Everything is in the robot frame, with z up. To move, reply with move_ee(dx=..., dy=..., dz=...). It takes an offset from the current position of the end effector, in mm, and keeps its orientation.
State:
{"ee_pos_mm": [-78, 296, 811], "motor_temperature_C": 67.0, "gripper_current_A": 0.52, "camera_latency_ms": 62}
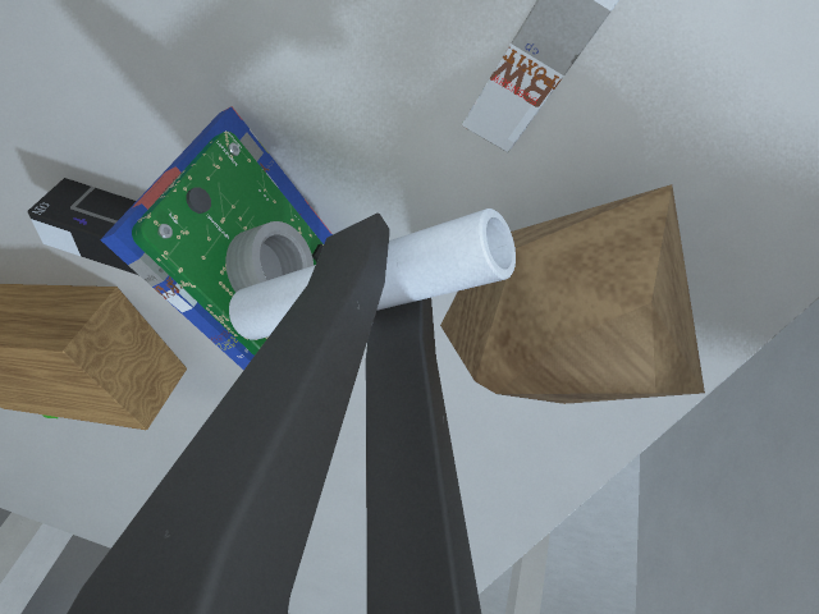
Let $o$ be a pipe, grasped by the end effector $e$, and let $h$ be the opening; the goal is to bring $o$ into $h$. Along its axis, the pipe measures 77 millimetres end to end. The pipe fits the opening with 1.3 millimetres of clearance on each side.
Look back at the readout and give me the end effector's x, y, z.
[-78, 296, 811]
